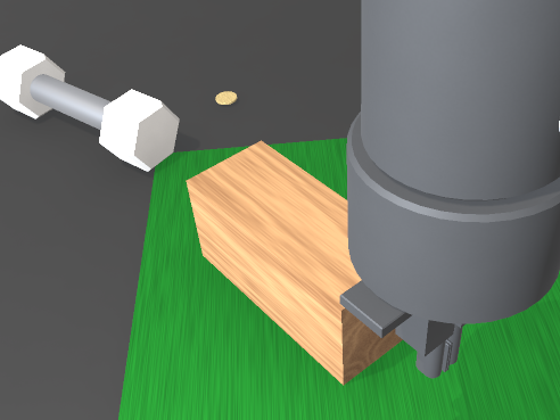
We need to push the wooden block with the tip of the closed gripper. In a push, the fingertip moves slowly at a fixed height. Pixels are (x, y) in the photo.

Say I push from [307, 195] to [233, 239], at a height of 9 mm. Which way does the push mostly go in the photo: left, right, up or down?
left

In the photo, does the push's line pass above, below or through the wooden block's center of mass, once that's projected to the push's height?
Above it

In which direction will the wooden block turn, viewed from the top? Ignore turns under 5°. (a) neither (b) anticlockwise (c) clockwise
b
